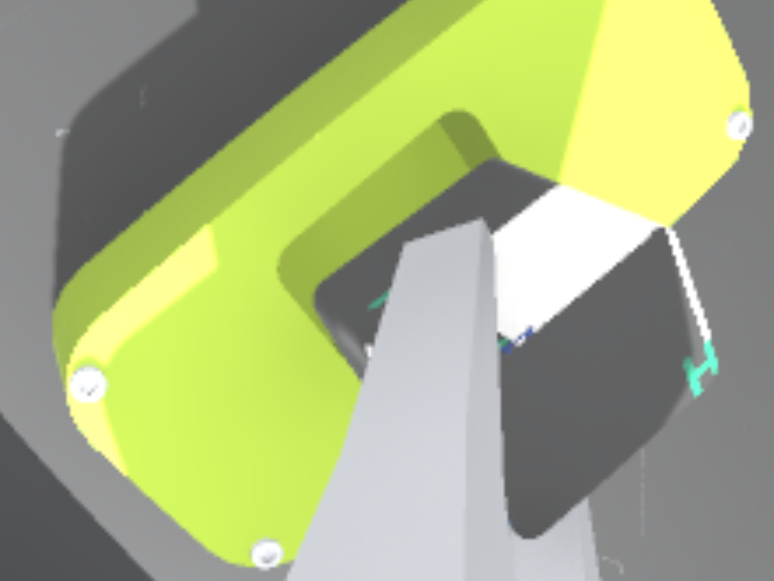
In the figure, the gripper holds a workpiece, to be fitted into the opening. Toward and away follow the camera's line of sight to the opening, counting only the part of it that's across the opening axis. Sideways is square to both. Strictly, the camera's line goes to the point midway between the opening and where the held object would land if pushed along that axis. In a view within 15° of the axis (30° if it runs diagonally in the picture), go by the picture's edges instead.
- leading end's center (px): (442, 289)
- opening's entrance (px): (419, 252)
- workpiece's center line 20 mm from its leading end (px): (530, 345)
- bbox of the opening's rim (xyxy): [264, 97, 554, 398]
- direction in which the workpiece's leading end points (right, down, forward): [-0.55, -0.26, 0.79]
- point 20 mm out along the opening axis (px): (489, 299)
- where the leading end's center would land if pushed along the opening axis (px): (422, 275)
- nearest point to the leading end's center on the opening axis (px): (439, 265)

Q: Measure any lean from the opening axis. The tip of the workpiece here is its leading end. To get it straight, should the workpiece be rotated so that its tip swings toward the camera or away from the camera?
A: Away from the camera

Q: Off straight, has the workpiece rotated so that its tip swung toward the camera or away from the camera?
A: Toward the camera

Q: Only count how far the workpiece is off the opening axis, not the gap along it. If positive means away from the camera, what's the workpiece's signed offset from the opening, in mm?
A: +2.6 mm

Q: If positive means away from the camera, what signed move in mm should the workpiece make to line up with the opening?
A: -2.6 mm

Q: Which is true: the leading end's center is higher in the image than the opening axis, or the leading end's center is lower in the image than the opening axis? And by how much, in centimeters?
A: 0.24 cm lower

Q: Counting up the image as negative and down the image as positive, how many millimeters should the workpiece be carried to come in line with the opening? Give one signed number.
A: -2.4 mm

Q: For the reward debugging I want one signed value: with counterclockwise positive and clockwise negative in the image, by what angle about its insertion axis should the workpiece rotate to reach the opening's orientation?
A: 6°

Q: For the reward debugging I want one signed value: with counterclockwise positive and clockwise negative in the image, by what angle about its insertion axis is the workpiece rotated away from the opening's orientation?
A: -6°
